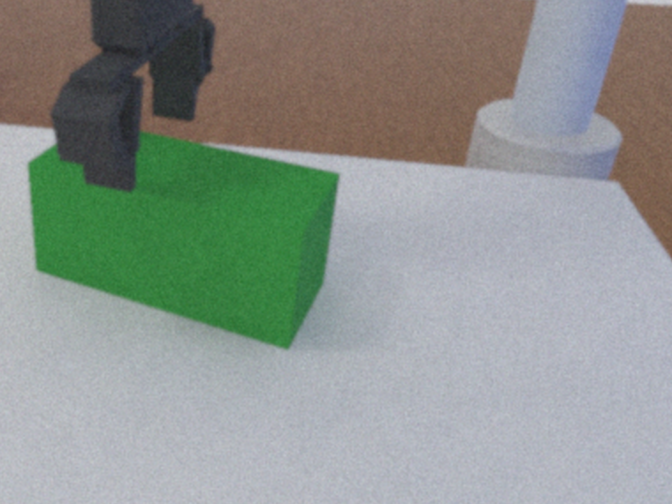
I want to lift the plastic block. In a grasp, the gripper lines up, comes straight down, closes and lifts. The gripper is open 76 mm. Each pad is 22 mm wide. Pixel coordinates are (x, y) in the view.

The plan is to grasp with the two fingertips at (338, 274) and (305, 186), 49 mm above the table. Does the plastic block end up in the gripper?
No.
